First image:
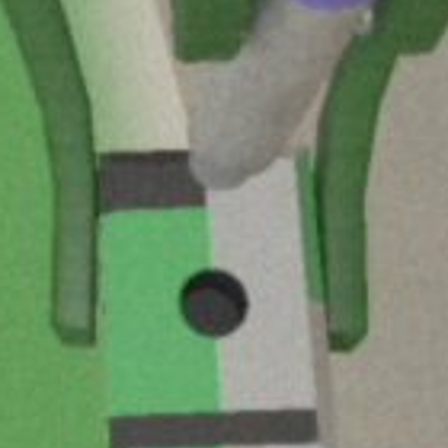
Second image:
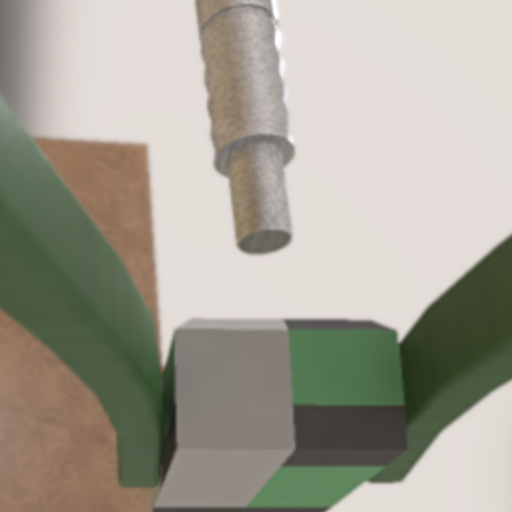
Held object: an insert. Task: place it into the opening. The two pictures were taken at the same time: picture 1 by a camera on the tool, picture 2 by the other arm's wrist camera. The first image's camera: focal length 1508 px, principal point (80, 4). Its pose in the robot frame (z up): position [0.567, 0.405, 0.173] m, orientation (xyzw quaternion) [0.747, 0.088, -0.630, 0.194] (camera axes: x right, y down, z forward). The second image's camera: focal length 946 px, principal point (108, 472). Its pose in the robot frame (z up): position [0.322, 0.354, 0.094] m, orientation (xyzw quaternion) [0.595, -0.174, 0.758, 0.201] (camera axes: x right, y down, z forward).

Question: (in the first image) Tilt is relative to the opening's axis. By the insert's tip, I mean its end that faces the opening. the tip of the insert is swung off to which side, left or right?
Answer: left
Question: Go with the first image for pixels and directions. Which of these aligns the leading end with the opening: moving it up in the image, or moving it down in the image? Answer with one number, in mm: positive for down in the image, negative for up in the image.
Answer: 13.3
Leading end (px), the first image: (220, 162)
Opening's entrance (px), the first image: (213, 302)
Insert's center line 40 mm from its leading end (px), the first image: (286, 28)
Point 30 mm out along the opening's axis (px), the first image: (234, 242)
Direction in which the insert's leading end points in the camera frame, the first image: [-0.05, 0.38, 0.92]
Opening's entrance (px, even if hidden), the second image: (255, 368)
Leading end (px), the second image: (264, 242)
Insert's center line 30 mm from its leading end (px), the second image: (237, 27)
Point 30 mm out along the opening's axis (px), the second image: (245, 163)
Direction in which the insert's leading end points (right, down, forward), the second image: [0.08, 0.97, -0.23]
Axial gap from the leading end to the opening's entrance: 11.1 mm
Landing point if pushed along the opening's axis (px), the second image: (269, 329)
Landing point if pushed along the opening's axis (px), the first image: (213, 188)
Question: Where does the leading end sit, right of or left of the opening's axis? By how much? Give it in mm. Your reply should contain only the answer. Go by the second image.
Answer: Right, 1.9 mm
